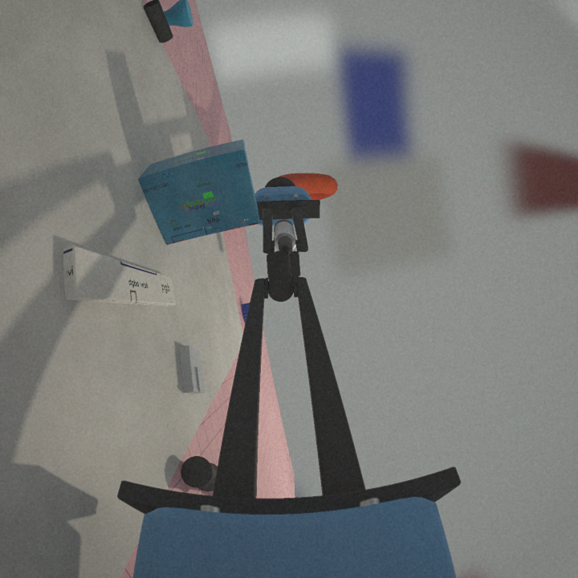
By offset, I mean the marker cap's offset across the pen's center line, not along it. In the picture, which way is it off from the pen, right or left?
left
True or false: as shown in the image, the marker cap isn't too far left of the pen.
False
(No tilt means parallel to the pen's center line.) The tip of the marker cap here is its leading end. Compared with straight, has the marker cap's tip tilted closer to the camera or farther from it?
Farther from the camera.
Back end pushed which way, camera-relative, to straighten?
Away from the camera.
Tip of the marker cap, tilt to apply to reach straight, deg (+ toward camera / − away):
1.5°
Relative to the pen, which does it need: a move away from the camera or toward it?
toward
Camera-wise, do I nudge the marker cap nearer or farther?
nearer
